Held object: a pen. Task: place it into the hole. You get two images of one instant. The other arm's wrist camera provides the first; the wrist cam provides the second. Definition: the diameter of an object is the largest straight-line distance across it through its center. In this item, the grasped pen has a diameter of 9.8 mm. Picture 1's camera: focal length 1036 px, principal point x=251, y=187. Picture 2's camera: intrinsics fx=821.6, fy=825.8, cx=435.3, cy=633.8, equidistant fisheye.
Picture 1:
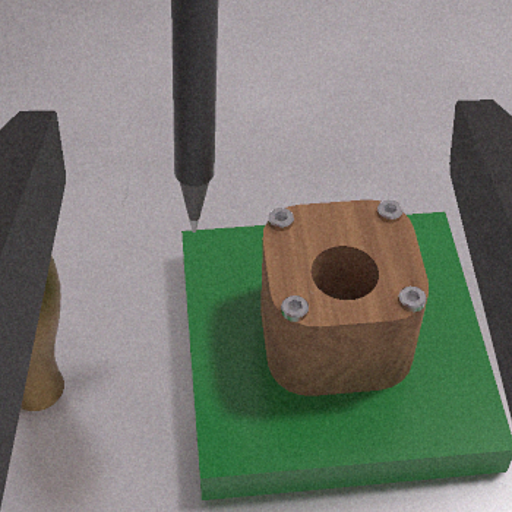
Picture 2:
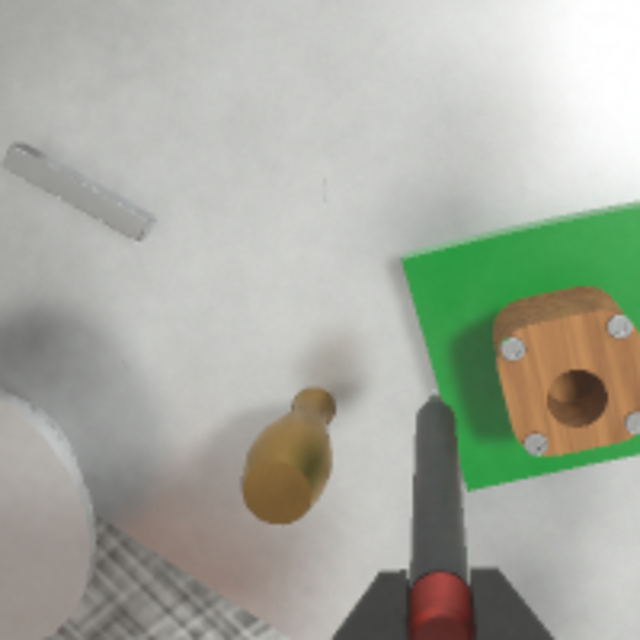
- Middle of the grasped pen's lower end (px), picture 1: x=194, y=230
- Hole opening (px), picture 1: x=344, y=272
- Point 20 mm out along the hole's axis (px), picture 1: x=351, y=223
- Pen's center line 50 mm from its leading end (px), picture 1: x=194, y=87
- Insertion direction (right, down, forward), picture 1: [-0.01, 0.67, 0.75]
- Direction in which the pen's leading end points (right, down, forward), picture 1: [-0.04, 0.68, 0.73]
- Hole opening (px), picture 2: x=577, y=398
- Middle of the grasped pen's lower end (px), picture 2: x=434, y=392
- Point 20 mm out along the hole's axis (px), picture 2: x=587, y=424
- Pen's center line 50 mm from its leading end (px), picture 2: x=436, y=462
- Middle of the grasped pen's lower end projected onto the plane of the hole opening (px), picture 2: x=435, y=385
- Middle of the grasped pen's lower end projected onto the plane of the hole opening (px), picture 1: x=194, y=243
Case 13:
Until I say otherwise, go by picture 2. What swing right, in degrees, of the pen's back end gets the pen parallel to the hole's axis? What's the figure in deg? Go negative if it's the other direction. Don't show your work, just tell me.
-2
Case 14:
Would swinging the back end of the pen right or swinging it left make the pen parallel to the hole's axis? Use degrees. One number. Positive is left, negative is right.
2
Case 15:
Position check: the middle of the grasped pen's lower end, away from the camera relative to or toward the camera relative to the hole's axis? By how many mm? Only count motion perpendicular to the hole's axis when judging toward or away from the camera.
Toward, 11 mm
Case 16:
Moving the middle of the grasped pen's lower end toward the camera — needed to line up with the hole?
No
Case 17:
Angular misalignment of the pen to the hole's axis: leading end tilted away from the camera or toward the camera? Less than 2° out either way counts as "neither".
neither
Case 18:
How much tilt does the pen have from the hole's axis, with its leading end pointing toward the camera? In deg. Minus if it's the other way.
-1
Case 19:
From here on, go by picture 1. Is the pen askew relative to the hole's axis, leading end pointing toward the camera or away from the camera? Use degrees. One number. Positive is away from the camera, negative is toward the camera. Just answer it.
-1
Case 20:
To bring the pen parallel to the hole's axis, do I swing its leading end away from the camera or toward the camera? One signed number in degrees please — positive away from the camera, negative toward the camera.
1
